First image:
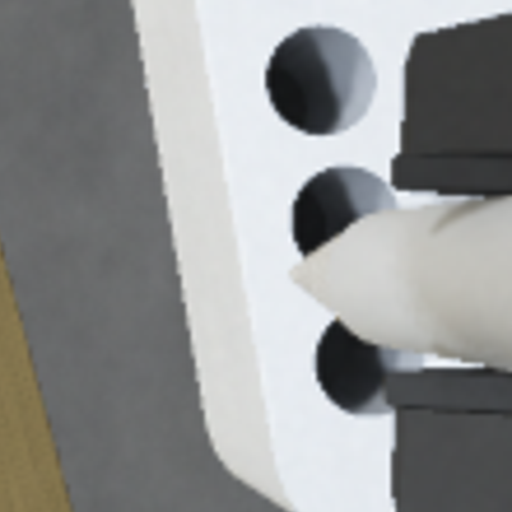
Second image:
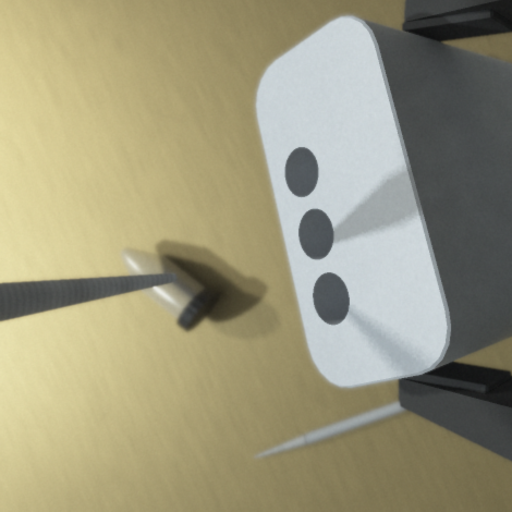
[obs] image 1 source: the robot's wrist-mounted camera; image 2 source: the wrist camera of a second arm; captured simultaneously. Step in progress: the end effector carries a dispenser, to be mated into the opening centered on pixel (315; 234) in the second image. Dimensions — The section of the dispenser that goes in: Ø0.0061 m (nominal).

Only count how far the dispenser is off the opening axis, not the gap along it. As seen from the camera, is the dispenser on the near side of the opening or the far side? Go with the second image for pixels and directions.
far
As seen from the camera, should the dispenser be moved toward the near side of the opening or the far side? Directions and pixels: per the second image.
near
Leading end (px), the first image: (299,274)
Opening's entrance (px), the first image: (345,221)
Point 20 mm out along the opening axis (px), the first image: (397,215)
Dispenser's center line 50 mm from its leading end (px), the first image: (458,280)
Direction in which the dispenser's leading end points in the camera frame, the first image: [-0.23, 0.03, 0.97]
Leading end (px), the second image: (174,277)
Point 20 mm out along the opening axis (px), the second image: (189,246)
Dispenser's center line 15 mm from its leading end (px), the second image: (41,296)
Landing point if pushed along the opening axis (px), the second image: (292,261)
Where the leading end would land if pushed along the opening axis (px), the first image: (259,273)
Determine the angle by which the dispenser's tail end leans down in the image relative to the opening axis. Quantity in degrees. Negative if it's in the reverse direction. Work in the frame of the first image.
0.2
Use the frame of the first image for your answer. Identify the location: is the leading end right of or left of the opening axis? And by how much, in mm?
Left, 5.8 mm
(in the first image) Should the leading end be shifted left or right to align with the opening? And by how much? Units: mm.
Right, 5.8 mm
